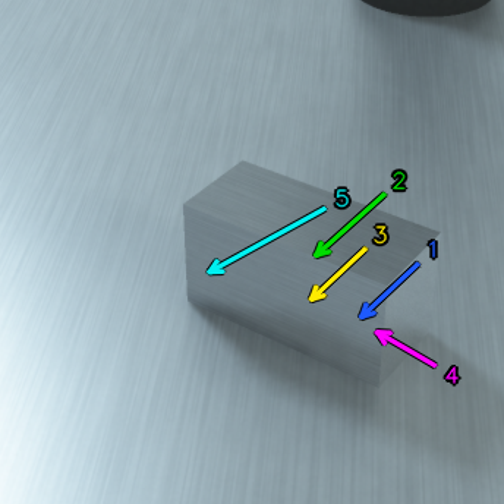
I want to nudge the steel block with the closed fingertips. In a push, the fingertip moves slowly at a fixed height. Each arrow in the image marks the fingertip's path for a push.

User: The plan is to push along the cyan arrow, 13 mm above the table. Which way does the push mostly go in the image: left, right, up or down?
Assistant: left

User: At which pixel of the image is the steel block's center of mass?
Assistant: (307, 268)

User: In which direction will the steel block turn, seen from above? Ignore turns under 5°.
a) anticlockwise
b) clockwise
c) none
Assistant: a
